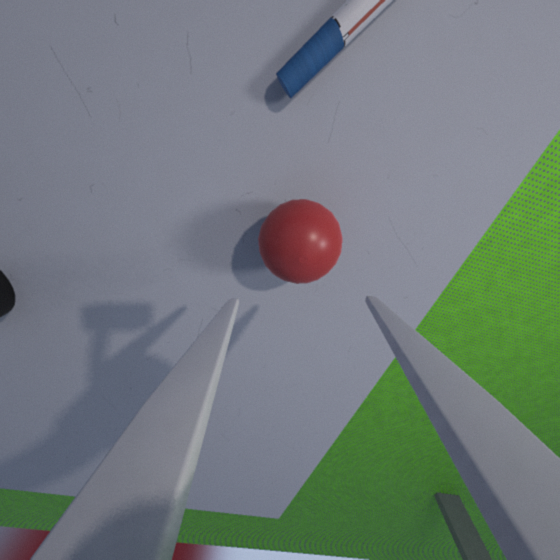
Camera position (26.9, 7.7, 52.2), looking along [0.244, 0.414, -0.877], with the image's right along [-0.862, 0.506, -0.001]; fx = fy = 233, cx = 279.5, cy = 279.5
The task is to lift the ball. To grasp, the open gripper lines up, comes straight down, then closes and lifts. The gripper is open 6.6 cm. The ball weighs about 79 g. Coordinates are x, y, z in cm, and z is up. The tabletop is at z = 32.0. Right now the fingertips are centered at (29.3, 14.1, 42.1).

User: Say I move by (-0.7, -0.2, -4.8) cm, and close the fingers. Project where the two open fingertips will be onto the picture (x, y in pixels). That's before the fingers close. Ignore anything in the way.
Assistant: (255, 255) and (351, 254)

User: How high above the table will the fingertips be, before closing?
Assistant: 5.3 cm

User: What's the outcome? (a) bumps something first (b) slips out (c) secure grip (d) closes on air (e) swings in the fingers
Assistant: b

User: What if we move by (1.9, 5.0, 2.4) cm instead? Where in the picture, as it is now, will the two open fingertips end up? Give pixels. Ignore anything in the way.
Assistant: (257, 406) and (379, 405)

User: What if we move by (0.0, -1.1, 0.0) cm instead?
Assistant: (226, 285) and (357, 283)
